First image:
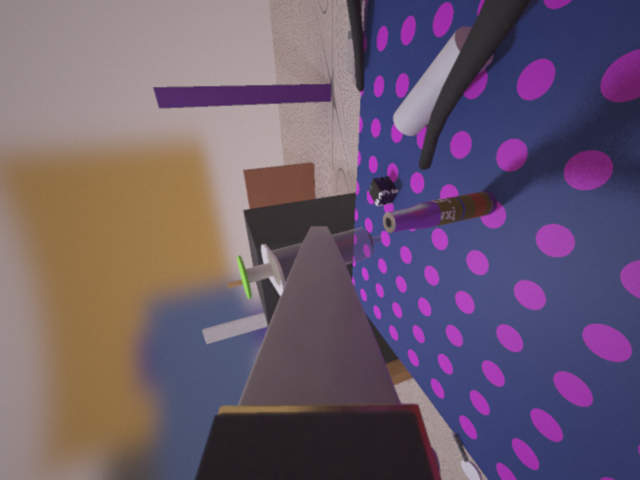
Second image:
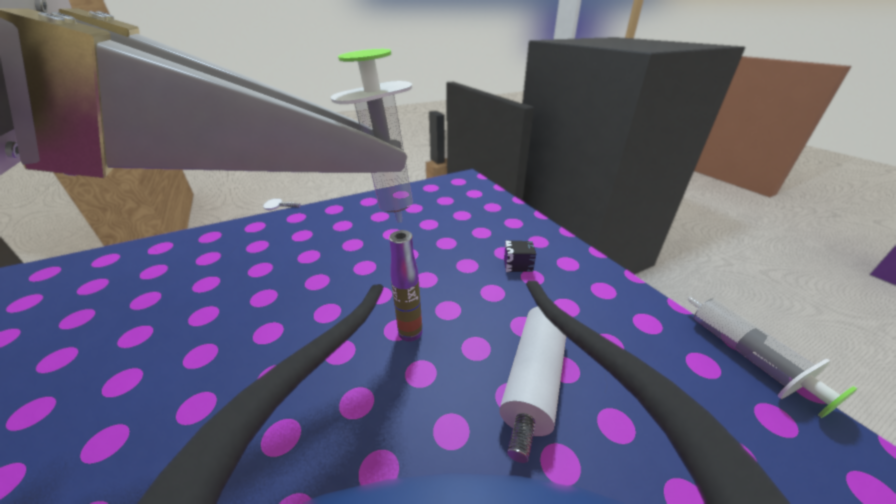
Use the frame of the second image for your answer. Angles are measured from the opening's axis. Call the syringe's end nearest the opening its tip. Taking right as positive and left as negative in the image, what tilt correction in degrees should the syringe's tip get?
-5°

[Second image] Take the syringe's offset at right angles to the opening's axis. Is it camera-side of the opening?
No.

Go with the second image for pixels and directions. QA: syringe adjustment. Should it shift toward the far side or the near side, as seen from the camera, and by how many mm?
Near side, 12.9 mm

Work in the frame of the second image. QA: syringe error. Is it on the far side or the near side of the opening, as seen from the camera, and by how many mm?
Far side, 12.9 mm
